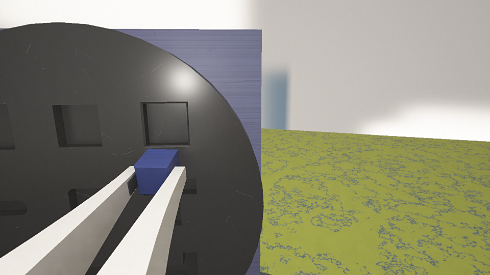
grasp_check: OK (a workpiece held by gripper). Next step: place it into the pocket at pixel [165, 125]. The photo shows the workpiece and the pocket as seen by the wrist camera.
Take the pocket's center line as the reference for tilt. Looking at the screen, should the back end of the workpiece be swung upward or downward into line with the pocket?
upward

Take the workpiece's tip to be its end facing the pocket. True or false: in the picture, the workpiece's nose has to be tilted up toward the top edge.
False

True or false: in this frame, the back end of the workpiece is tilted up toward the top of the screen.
False

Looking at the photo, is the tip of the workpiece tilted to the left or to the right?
To the right.

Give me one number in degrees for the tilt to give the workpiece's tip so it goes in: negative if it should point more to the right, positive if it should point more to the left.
+4°

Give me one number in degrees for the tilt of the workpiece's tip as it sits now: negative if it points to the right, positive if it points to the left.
-4°

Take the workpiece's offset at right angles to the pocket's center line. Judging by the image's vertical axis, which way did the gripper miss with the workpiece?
Down
